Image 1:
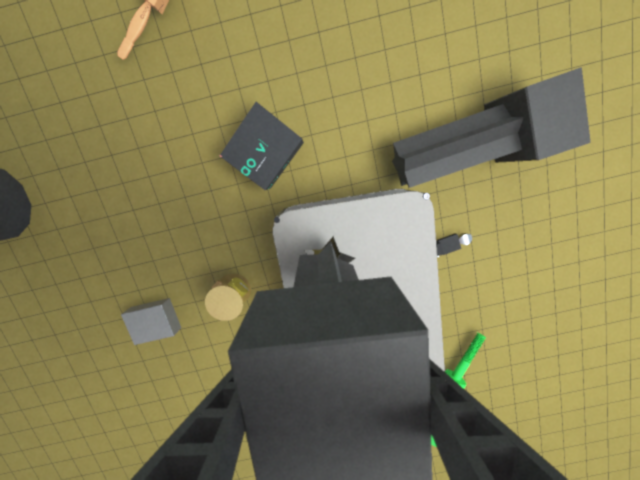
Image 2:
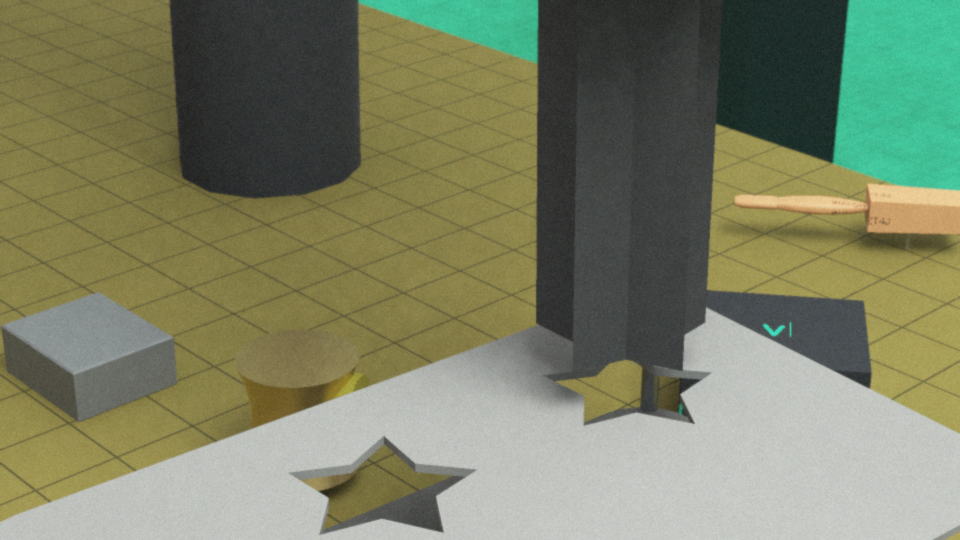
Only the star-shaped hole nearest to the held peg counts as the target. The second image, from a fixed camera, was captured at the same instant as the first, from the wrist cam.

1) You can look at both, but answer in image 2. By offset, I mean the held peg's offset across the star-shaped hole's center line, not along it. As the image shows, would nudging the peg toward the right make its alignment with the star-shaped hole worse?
No

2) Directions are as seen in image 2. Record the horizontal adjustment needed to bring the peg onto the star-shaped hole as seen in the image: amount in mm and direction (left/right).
2.5 mm right

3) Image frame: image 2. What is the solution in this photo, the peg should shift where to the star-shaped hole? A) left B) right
B

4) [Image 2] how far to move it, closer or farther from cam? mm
closer, 2.5 mm

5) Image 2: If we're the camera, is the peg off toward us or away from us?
away from us

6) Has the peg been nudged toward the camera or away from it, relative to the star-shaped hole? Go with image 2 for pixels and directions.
Away from it

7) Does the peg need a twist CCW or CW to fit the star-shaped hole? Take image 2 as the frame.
It needs a 2° twist CCW.

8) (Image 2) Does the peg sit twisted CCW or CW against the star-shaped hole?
It sits twisted 2° CW.
